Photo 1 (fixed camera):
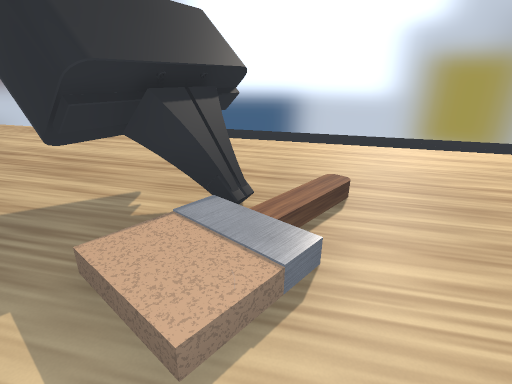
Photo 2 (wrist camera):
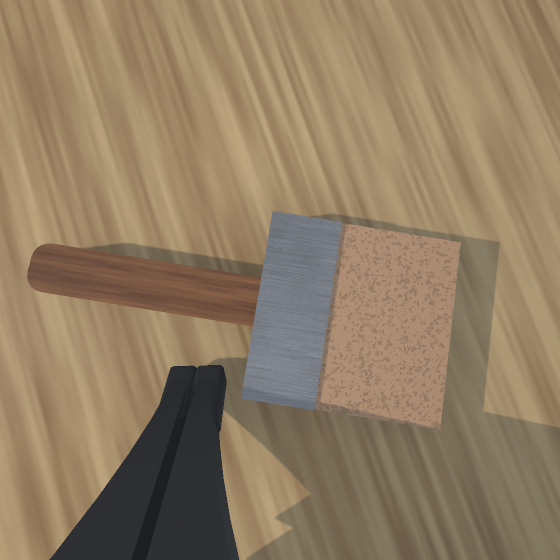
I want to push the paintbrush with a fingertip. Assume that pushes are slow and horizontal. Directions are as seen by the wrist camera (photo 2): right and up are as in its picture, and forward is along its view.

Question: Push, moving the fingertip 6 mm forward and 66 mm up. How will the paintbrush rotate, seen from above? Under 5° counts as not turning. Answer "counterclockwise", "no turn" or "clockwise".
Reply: clockwise

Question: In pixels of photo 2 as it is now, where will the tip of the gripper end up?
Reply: [204, 204]

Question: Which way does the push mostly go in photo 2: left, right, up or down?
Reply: up

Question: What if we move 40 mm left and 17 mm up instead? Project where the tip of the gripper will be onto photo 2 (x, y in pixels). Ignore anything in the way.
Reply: [95, 329]
